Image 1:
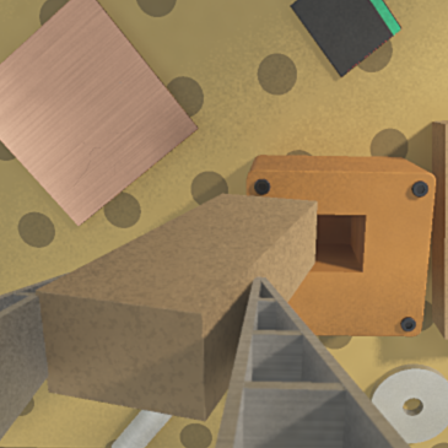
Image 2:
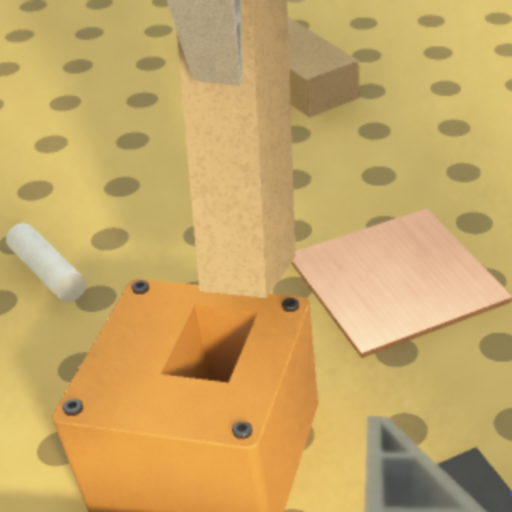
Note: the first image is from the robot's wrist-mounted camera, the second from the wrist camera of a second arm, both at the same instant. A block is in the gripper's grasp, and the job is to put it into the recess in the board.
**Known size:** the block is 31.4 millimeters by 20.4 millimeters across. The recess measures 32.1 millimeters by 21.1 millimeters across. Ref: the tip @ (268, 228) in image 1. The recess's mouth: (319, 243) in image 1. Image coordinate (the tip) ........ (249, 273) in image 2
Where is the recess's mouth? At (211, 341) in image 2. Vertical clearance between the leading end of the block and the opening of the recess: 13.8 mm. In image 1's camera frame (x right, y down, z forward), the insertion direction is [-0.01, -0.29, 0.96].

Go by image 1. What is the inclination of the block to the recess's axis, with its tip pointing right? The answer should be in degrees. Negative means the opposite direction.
+15
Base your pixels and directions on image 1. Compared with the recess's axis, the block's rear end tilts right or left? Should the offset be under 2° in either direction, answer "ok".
Left
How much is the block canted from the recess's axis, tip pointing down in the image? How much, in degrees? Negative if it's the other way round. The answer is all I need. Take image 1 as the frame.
-1
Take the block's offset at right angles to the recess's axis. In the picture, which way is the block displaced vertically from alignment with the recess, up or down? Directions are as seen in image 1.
Up
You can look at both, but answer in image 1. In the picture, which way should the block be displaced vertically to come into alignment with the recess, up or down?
Down
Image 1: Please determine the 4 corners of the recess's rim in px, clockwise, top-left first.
(274, 213), (366, 214), (363, 272), (273, 271)
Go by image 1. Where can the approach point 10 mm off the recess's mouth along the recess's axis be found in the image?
(321, 251)
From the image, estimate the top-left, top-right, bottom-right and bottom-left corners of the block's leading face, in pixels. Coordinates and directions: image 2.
(234, 251), (295, 257), (266, 298), (199, 291)
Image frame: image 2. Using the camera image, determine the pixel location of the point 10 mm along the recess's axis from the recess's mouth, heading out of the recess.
(206, 317)
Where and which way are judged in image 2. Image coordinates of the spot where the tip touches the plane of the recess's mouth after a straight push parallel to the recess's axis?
(254, 307)
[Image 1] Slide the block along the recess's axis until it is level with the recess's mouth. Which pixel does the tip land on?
(269, 218)
